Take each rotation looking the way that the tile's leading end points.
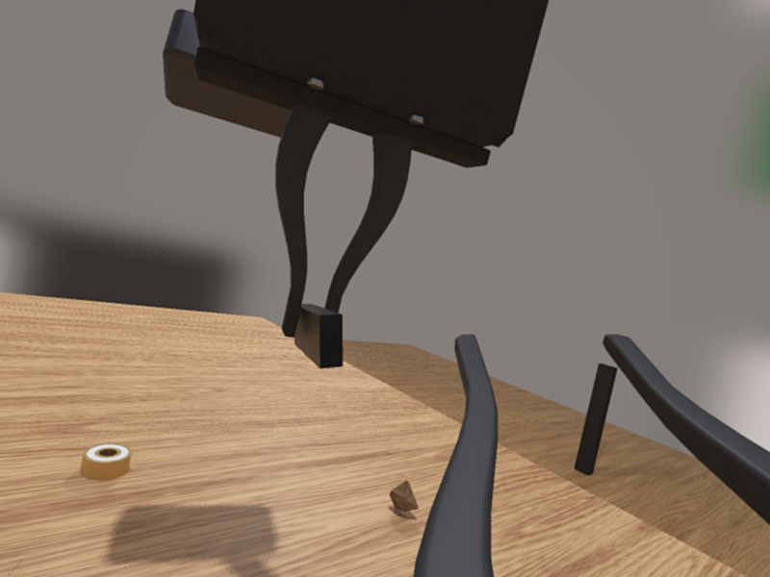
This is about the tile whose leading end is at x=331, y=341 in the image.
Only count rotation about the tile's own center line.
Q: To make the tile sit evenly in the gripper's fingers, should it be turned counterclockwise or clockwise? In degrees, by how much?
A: counterclockwise, 11°
